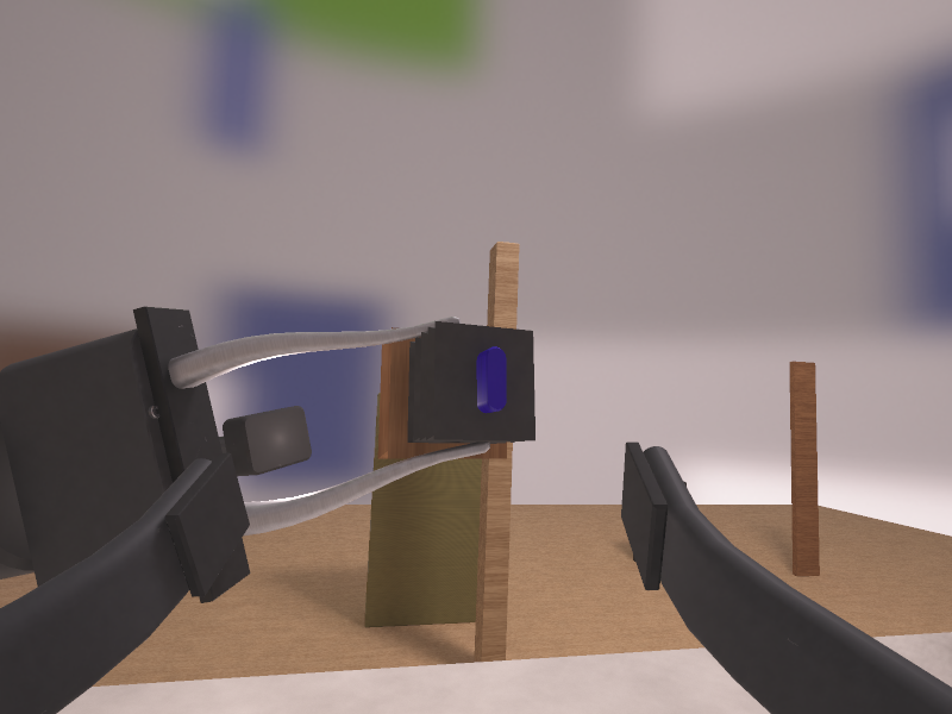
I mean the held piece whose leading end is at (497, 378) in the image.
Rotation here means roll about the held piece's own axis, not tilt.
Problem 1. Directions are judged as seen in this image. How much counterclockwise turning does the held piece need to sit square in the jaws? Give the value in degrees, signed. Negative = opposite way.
16

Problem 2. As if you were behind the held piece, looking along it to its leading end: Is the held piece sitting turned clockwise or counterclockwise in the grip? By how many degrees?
Counterclockwise, 16°

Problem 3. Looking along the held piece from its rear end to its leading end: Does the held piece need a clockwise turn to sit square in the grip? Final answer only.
Yes
